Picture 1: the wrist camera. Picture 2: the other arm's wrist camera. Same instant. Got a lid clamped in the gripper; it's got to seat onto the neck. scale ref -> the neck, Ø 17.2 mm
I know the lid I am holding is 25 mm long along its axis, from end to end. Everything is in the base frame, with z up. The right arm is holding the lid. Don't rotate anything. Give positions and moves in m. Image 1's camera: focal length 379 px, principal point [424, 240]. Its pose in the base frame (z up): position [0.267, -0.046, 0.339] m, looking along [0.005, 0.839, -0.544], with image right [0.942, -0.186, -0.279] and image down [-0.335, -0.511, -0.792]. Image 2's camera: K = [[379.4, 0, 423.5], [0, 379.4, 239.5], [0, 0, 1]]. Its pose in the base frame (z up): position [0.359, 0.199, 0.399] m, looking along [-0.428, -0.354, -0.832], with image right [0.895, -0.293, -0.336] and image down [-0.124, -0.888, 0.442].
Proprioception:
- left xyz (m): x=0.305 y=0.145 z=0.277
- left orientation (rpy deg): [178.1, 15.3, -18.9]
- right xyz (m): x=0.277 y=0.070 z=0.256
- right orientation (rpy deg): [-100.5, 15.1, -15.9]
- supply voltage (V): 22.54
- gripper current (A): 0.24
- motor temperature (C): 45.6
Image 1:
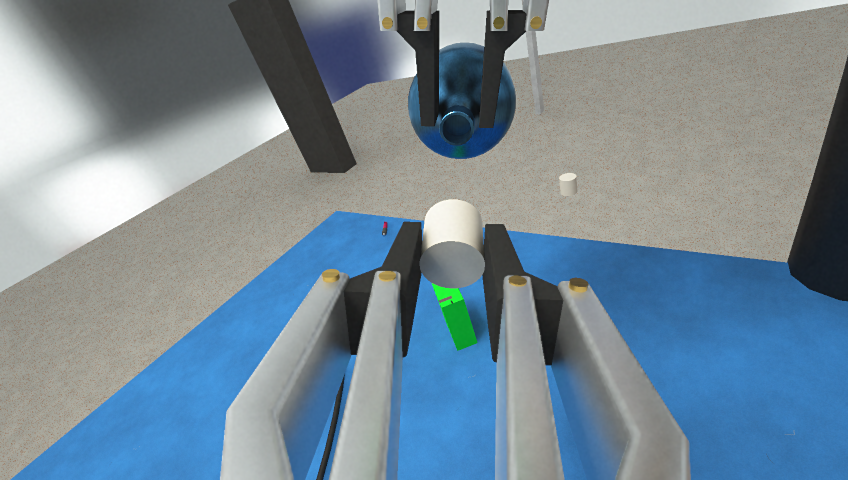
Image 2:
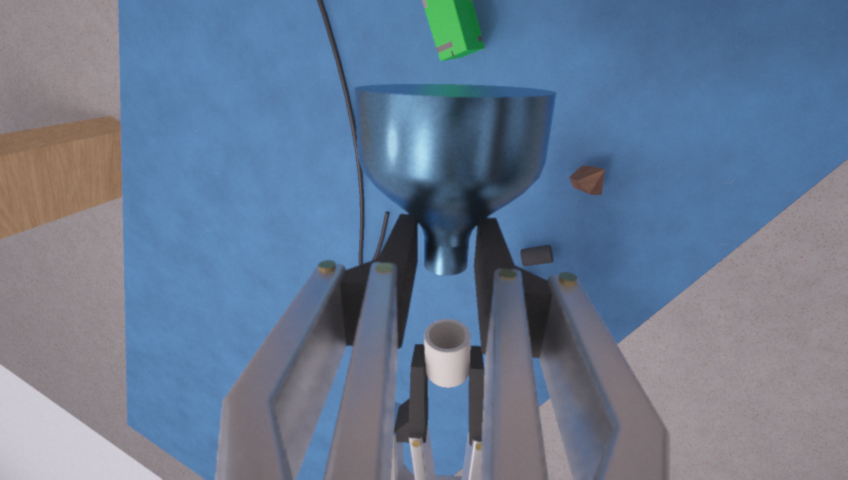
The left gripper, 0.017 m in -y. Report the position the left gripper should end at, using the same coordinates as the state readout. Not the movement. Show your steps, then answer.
Now at x=0.305 y=0.145 z=0.277
Move by x=0.000 y=-0.017 z=0.000
x: 0.305 + 0.000 = 0.305
y: 0.145 - 0.017 = 0.128
z: 0.277 + 0.000 = 0.277
Final answer: x=0.305 y=0.128 z=0.277

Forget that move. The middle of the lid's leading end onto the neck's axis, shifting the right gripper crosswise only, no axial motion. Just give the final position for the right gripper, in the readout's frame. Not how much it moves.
x=0.281 y=0.070 z=0.278
